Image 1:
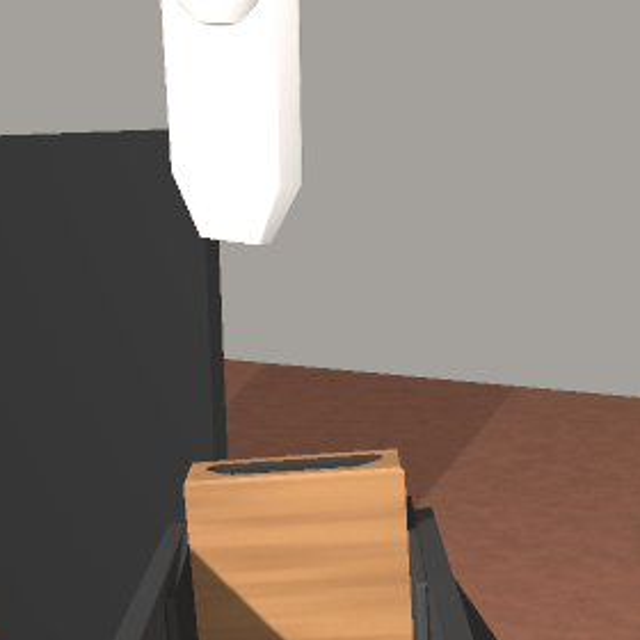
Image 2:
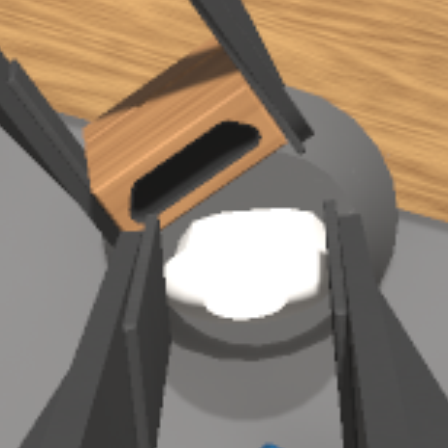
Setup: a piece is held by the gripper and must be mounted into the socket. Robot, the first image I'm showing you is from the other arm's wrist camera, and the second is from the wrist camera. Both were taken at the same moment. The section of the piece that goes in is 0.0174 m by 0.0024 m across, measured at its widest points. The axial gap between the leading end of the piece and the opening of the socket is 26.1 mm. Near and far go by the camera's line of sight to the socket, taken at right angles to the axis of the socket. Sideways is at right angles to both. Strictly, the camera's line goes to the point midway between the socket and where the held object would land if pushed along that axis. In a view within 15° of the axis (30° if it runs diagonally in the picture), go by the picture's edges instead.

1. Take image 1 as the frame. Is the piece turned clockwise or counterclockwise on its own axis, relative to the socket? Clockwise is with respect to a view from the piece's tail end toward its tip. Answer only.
Clockwise
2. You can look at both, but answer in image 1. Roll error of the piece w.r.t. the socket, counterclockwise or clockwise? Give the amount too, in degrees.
30 degrees clockwise
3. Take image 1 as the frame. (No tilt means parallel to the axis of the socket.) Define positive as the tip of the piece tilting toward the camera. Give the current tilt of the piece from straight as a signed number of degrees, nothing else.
-10
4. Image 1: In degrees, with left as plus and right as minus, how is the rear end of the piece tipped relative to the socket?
-2°
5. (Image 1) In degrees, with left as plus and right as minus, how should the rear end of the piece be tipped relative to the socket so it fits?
+2°
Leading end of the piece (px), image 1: (232, 239)
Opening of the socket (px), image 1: (293, 465)
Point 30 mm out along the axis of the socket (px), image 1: (274, 201)
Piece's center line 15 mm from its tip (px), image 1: (227, 102)
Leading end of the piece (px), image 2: (254, 215)
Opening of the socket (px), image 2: (190, 168)
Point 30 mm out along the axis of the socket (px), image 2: (213, 237)
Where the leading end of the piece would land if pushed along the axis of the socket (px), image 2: (229, 157)
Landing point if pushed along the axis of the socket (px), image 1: (251, 463)
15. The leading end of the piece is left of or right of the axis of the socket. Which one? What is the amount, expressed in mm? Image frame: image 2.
5.4 mm right
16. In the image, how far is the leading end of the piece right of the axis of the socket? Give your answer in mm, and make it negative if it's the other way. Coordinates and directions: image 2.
5.4
